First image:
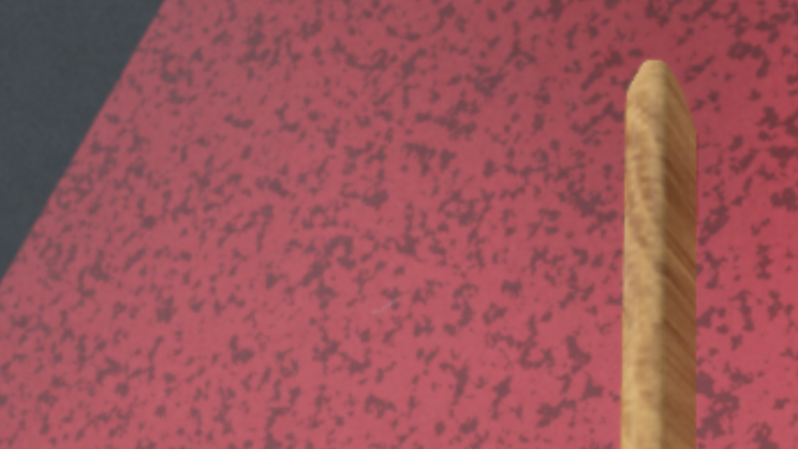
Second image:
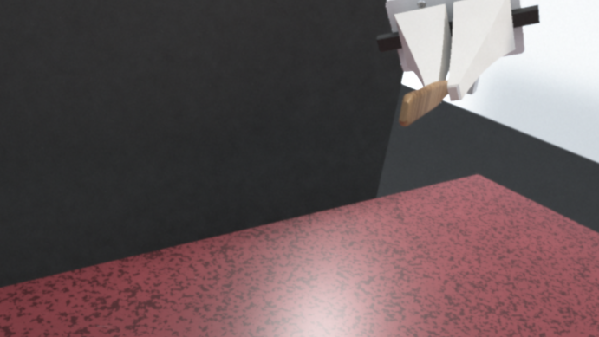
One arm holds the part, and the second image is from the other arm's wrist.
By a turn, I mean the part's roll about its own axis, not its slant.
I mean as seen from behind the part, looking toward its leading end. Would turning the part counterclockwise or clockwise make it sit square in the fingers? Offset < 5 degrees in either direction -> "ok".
clockwise
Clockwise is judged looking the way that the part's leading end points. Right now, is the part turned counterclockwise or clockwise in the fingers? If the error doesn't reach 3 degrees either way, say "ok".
counterclockwise
